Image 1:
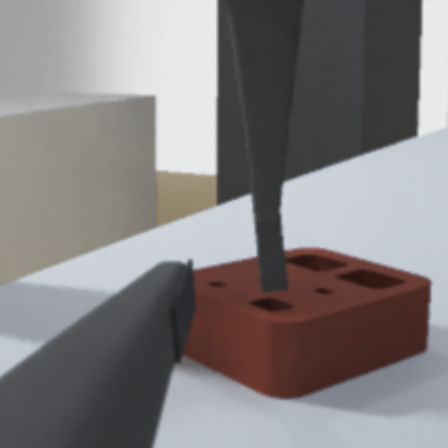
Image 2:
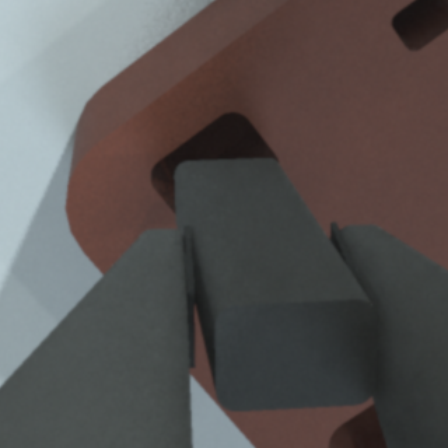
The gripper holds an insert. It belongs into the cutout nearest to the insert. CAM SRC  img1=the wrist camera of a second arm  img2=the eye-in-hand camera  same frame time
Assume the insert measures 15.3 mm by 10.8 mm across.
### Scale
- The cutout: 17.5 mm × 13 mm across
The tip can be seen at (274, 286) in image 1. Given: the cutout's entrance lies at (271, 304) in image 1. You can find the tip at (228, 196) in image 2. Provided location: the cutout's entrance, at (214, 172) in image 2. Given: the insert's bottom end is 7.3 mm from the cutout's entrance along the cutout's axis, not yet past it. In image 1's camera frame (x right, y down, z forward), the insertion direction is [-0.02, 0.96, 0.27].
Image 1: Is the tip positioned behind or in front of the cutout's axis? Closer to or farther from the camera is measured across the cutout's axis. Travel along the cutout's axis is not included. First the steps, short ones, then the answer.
Image 1: tip at (274, 286), cutout at (271, 304)
Image 2: tip at (228, 196), cutout at (214, 172)
Let g be the gap along the axis, d the offset away from image 1's camera, and s the offset to the right in image 1
s ≈ 1.1 mm
In image 1 it looks 7.5 mm out along the axis: 0.95 g + 0.31 d = 7.5
In image 2 it looks 1.2 mm across the axis (right is positive): 0.97 d - 0.25 s = 1.2
Solving: g = 7.4 mm, d = 1.5 mm
So: Behind

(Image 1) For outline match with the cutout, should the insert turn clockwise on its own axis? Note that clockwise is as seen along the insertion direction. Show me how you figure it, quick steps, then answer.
Across its tip, its midline runs from (260, 287) to (287, 285)
Matched to the cutout, that would run from (263, 289) to (283, 283)
So it's rolled about 36° clockwise
So: No

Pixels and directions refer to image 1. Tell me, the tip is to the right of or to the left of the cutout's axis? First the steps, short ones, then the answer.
Tip at (274, 286), cutout at (271, 304)
Gap along the axis ≈ 7.3 mm
Pushed straight in, it lands at (273, 303)
Its miss has a component of 2.6 px to the right
Scale that way ≈ 2.43 px/mm
Offset = 2.6 / 2.43 = 1.1 mm
So: Right
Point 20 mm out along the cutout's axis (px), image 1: (271, 257)
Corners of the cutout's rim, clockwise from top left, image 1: (245, 302), (269, 296), (297, 306), (273, 313)
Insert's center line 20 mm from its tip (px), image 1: (269, 238)
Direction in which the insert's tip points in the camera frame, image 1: [0.08, 0.97, 0.25]
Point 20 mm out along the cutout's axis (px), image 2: (224, 222)
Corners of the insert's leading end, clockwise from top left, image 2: (174, 161), (281, 157), (281, 230), (176, 234)
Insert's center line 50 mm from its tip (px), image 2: (282, 323)
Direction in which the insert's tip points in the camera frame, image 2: [-0.07, -0.30, 0.95]
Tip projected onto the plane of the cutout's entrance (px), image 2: (224, 179)

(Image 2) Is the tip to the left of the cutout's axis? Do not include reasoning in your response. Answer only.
No

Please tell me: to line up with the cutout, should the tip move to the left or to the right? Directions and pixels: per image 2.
Left
